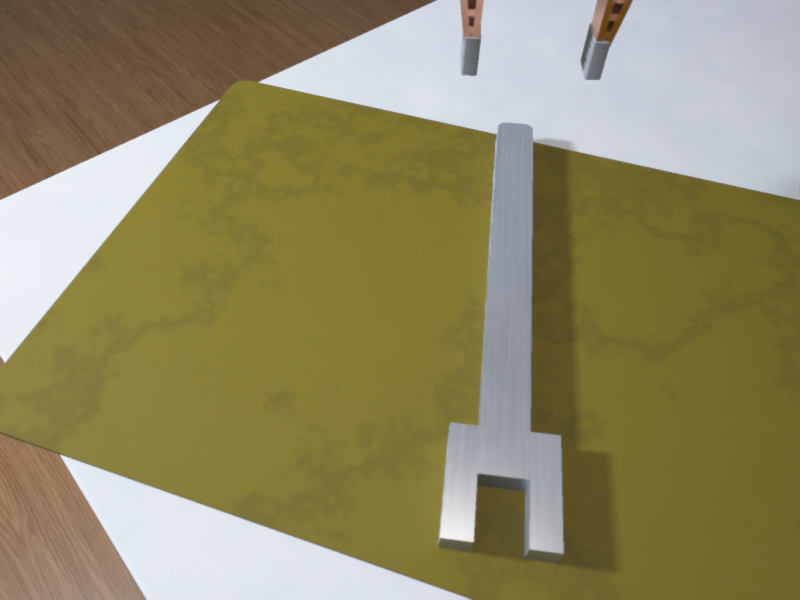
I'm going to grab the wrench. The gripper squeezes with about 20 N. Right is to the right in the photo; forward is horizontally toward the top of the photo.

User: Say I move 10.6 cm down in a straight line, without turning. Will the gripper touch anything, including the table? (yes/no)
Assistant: yes
